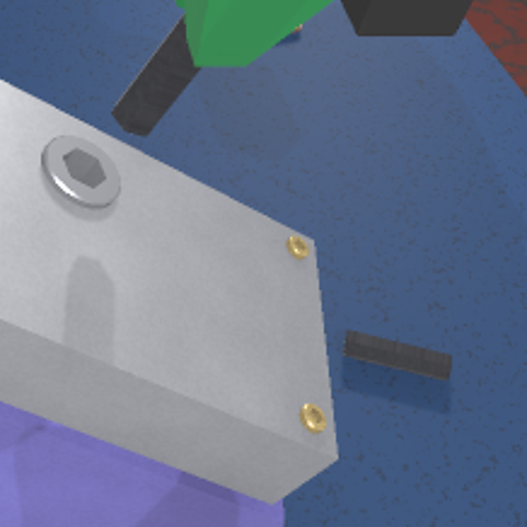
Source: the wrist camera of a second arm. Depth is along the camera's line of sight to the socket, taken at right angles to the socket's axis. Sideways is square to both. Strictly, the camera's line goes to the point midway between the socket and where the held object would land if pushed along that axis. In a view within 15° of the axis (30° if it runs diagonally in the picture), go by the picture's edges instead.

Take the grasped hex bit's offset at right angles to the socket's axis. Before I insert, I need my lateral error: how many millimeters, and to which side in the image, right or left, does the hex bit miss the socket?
1.0 mm, right
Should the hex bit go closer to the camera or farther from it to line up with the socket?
Closer
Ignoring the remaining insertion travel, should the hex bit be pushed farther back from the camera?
No.
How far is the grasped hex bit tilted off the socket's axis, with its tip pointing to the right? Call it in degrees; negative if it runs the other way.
+1.5
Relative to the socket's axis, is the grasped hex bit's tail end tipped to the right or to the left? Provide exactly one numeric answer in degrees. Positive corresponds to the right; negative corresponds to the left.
-1.5
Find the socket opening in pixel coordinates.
[84, 167]
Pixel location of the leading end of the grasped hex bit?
[130, 120]
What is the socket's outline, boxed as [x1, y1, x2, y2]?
[63, 148, 105, 187]
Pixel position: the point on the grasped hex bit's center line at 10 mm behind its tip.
[159, 83]
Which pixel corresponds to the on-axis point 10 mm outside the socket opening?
[113, 132]
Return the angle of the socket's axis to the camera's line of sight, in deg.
51.6
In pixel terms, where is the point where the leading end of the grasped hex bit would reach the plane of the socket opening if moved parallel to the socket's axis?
[99, 158]
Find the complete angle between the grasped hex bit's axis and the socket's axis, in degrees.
1.6
